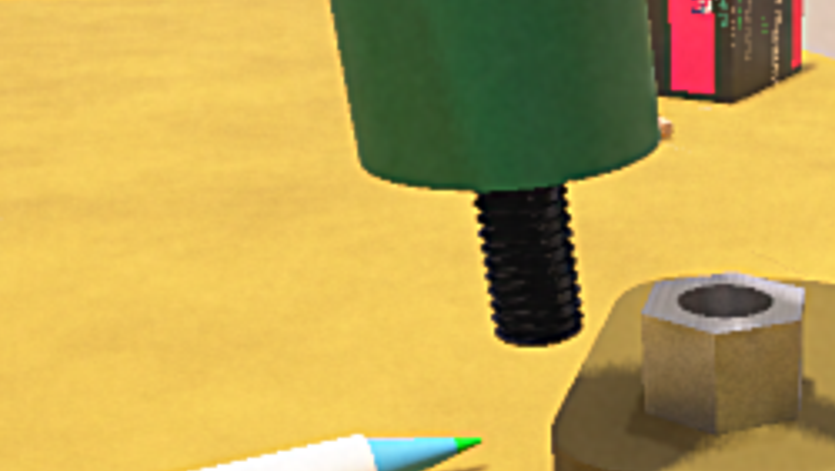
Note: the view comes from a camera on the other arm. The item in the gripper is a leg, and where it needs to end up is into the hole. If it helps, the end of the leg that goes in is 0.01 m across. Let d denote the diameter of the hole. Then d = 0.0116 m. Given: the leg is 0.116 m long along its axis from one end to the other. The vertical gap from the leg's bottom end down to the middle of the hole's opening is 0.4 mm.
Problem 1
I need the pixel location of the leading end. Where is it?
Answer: [540, 330]
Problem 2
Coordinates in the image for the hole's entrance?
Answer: [725, 300]
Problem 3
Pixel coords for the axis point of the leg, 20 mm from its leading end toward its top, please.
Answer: [514, 150]
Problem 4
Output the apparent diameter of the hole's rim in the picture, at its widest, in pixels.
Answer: 97
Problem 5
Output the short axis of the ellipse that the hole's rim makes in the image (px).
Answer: 34
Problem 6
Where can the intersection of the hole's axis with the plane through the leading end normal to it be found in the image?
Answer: [725, 297]
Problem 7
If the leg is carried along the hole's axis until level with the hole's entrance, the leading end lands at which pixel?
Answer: [540, 334]
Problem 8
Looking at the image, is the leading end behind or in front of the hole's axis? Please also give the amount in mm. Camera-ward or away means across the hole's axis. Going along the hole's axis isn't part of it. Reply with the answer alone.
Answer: 9.4 mm in front
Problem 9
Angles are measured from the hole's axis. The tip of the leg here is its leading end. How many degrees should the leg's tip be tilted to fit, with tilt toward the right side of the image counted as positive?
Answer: -3°
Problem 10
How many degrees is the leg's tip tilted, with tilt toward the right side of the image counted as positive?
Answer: 3°
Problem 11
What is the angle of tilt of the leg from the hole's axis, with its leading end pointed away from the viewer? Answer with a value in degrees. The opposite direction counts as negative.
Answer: 2
